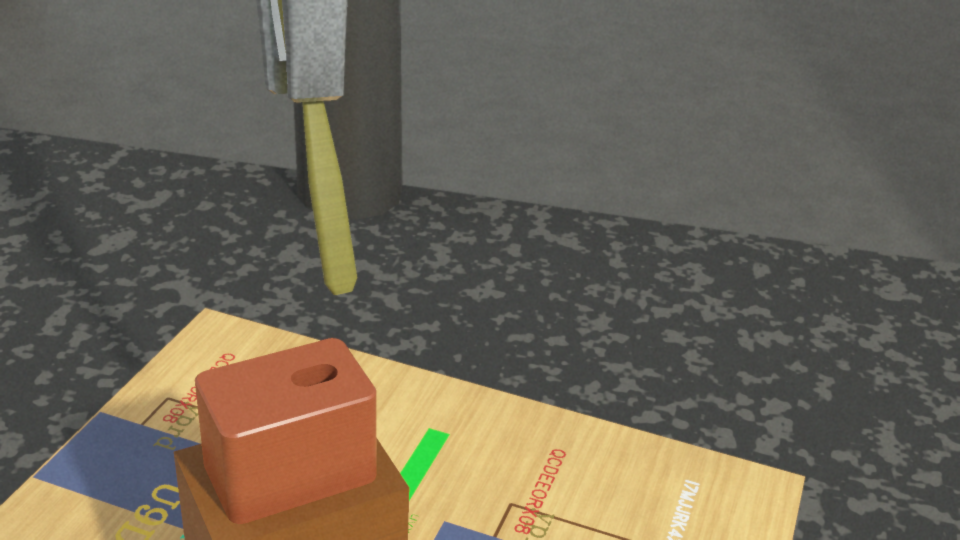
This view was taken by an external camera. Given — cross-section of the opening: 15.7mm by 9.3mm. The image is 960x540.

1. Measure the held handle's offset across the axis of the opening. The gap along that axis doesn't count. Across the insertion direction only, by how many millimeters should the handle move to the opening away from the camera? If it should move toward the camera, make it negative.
-4.8 mm

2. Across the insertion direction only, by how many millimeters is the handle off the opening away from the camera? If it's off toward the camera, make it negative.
+4.8 mm

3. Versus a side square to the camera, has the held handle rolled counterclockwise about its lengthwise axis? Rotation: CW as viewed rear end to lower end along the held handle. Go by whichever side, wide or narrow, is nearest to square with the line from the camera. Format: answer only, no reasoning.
Yes

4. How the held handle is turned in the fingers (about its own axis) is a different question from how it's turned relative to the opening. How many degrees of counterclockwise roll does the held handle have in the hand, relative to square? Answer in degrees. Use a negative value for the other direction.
+2

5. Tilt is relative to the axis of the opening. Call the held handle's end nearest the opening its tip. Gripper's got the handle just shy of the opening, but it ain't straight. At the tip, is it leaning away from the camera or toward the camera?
Toward

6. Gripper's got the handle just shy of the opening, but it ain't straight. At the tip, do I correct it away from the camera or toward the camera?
Away

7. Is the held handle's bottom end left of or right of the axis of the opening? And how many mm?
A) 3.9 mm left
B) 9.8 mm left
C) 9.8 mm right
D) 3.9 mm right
C

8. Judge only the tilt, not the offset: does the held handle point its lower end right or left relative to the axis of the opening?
Right

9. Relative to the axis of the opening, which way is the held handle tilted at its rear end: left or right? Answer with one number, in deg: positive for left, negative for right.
+7

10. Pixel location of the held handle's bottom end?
(342, 292)

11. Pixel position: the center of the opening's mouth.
(314, 375)

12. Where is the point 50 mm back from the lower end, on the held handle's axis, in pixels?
(318, 136)

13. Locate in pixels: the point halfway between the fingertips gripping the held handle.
(304, 96)

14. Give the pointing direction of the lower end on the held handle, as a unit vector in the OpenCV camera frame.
[0.13, 0.97, 0.19]

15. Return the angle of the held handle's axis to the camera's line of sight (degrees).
79°

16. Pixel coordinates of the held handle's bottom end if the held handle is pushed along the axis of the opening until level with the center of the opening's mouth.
(344, 364)
